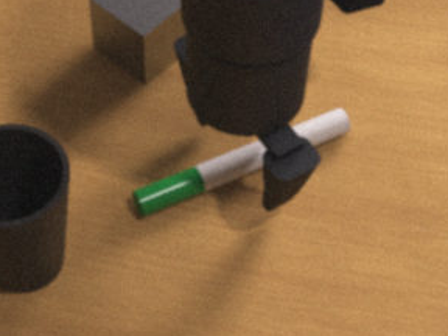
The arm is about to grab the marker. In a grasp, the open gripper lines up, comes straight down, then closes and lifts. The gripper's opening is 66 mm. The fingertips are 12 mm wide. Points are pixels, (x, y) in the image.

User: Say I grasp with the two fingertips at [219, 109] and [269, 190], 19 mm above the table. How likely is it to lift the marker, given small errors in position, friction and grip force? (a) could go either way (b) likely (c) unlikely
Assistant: c
